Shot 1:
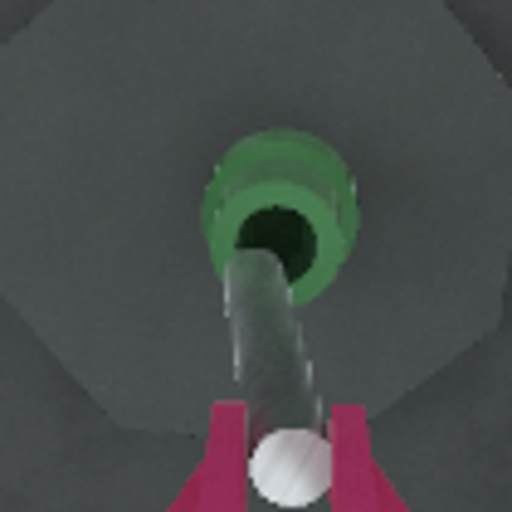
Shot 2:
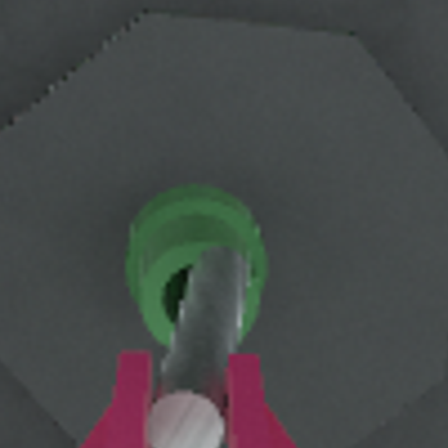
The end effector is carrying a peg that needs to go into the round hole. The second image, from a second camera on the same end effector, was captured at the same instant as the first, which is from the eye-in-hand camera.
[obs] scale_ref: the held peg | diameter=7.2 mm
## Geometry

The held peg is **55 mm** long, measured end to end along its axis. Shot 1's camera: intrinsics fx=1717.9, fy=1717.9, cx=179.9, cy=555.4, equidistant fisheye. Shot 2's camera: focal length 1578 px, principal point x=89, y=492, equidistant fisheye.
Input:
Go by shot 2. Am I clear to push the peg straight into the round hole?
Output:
Not yet. Swing the peg's tail end 6° to the right and 3° away from the viewer, pivoting on its tip. Move the peg 3.0 mm to the left and 3.3 mm away from the viewer. Then slide it straight in.

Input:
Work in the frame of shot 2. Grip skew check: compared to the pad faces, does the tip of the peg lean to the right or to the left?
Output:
right
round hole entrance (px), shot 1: x=276, y=246
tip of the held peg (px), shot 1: x=253, y=277
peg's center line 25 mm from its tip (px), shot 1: x=268, y=349
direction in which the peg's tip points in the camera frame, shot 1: [-0.02, -0.44, 0.90]
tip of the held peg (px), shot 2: x=220, y=273
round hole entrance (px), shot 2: x=199, y=299
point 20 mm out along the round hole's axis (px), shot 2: x=205, y=353
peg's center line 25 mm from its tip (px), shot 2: x=207, y=331
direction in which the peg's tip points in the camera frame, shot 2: [0.14, -0.39, 0.91]
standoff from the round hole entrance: 0.5 mm
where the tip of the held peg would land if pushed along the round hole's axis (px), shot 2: x=220, y=272
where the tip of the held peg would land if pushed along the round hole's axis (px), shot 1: x=254, y=276

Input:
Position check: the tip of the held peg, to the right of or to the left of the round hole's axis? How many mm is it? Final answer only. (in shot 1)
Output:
2.5 mm left

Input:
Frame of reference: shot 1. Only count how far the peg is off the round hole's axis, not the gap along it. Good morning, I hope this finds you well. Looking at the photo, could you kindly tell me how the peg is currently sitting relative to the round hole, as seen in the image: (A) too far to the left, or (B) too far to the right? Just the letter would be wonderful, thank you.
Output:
A
